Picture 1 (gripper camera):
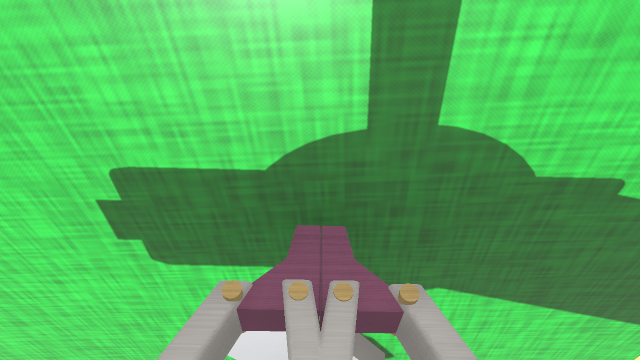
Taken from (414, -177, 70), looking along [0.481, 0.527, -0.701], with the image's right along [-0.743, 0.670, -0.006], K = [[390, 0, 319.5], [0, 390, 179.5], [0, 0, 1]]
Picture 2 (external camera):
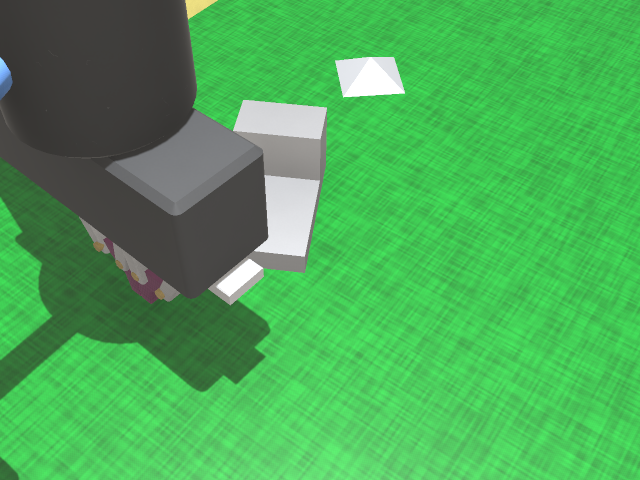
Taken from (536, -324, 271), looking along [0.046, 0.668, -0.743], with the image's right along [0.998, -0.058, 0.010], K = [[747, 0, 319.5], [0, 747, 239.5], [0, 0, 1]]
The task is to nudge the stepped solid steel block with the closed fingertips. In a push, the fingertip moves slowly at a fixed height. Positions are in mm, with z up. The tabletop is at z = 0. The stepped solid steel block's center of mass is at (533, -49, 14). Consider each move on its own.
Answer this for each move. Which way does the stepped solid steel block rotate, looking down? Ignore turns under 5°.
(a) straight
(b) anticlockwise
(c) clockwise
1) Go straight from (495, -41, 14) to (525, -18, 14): c
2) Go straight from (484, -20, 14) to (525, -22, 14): c
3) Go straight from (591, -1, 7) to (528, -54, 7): a
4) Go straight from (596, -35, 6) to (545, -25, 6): b
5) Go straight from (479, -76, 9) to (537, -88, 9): b
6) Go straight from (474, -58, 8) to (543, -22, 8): c
